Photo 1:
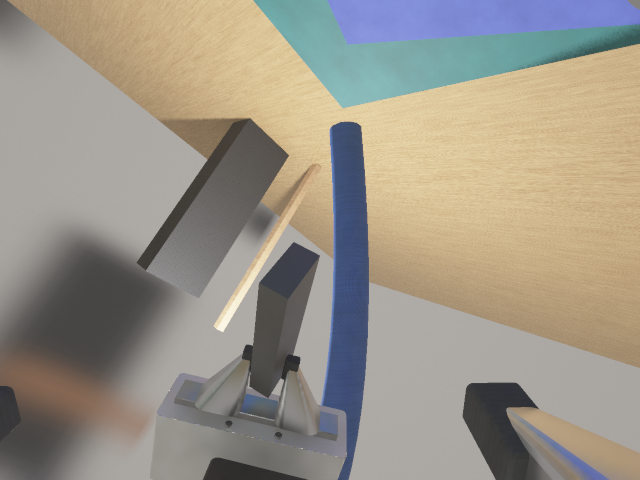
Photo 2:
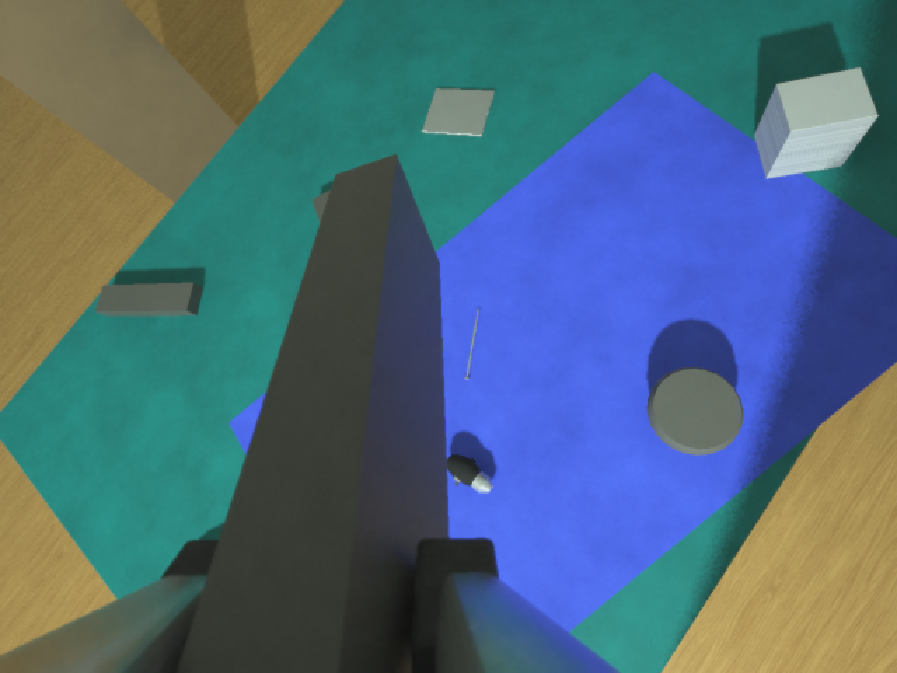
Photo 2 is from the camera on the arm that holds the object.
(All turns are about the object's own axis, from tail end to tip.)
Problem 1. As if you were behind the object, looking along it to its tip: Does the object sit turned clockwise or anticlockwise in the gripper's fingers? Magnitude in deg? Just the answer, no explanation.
Anticlockwise, 18.7 degrees

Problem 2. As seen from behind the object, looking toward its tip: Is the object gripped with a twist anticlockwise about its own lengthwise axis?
Yes

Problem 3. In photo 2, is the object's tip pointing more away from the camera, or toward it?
Away

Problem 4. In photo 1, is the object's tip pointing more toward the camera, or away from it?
Toward

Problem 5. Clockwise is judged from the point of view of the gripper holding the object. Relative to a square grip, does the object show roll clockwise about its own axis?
No
